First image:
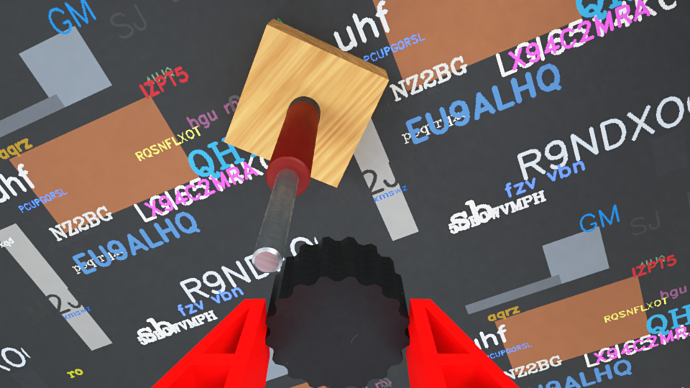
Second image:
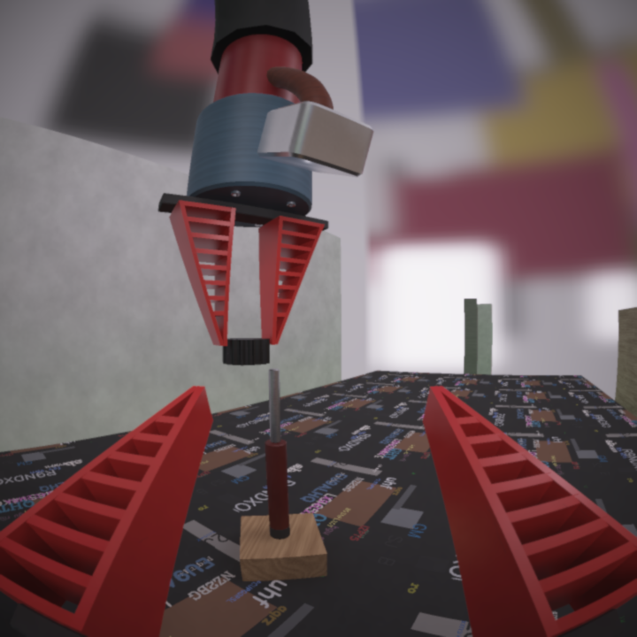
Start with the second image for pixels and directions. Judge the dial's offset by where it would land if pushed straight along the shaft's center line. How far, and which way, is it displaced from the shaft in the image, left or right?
16.1 mm left
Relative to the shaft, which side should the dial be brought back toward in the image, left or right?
Right
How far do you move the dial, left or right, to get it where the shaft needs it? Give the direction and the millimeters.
16.1 mm right
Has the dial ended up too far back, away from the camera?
No
